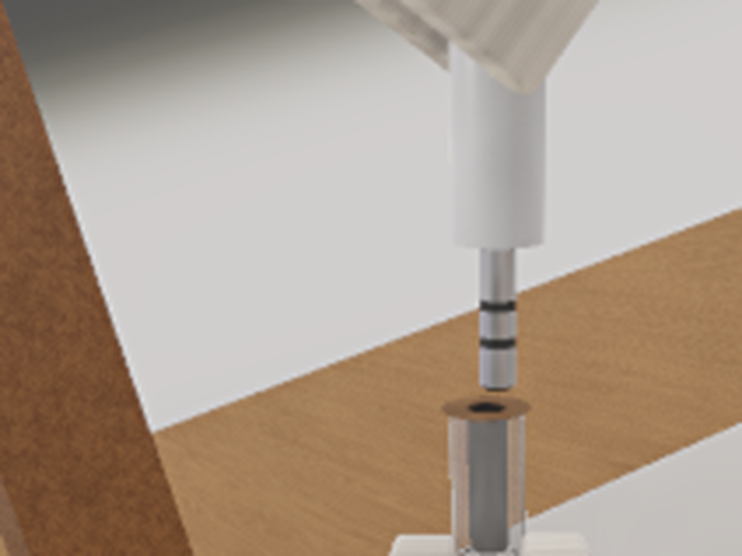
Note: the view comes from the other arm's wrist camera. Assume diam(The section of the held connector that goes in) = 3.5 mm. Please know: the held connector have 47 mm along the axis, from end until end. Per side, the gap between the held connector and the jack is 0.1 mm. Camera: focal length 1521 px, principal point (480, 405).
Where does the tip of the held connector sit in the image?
(497, 388)
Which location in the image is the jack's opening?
(486, 408)
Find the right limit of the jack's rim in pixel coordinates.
(506, 407)
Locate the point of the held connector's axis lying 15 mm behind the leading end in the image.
(498, 231)
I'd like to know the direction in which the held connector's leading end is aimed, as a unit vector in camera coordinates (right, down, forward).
[0.00, 0.97, 0.25]
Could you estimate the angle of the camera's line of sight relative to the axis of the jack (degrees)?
74
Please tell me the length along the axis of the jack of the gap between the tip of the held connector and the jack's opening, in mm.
2
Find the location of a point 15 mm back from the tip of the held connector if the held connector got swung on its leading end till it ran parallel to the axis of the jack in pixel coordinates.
(495, 231)
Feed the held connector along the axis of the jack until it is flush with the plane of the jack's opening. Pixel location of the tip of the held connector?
(497, 404)
